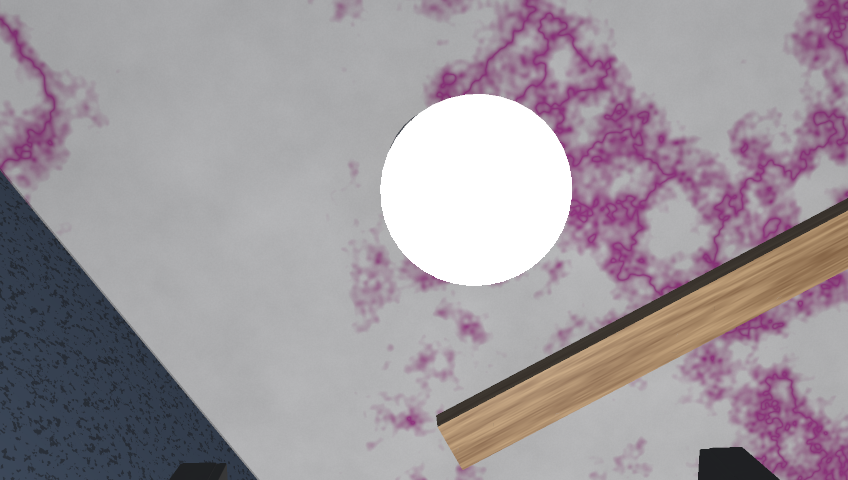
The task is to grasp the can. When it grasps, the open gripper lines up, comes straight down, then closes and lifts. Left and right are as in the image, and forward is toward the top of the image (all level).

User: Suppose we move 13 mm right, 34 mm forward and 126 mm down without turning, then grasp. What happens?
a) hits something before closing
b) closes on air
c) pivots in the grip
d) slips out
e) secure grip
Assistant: e

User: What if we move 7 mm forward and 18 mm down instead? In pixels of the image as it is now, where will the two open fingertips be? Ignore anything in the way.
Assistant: [253, 402] and [661, 391]

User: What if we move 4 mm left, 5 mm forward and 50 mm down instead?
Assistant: [263, 358] and [592, 350]

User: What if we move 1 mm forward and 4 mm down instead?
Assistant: [234, 467] and [687, 453]
